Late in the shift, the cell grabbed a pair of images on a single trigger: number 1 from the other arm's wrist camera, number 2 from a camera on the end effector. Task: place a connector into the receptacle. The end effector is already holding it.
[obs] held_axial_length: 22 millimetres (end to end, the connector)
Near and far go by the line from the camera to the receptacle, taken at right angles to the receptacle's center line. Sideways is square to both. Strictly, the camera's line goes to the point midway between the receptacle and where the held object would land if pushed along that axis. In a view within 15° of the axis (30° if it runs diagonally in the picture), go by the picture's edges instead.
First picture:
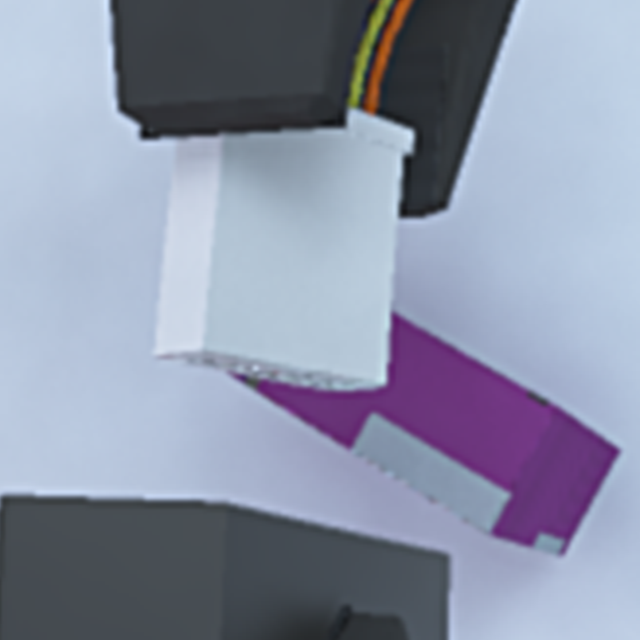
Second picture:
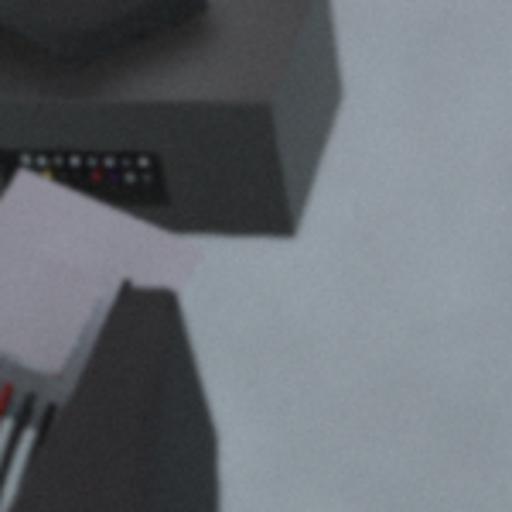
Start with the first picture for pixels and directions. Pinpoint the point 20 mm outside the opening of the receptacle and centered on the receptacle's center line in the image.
(276, 255)
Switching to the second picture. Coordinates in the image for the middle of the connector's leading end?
(107, 230)
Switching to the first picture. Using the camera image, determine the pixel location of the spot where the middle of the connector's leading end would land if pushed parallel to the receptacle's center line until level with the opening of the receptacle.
(263, 534)
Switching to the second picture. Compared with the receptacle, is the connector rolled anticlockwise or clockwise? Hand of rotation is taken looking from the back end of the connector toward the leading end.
Clockwise
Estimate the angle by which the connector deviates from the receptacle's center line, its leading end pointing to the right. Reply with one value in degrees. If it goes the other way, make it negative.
2
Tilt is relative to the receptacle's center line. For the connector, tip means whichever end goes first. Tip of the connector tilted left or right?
Right
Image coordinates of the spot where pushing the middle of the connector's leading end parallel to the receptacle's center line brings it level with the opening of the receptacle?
(146, 151)
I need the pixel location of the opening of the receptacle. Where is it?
(80, 177)
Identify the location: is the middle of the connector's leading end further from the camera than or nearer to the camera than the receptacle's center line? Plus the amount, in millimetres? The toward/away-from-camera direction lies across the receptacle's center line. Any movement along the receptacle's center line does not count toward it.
Nearer, 8 mm
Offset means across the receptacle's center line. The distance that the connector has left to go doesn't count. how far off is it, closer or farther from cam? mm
closer, 8 mm
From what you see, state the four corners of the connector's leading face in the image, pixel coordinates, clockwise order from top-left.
(22, 166), (206, 246), (190, 291), (13, 214)
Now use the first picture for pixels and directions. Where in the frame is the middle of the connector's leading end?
(273, 373)
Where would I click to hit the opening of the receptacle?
(256, 526)
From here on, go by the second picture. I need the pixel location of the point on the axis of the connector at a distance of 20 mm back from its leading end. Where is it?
(27, 380)
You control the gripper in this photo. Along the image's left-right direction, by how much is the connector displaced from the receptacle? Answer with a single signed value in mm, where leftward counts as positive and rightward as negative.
-5 mm
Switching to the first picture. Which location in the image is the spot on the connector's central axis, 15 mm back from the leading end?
(288, 189)
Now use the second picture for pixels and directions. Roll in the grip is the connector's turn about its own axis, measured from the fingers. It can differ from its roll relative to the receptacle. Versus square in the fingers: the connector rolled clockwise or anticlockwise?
Clockwise
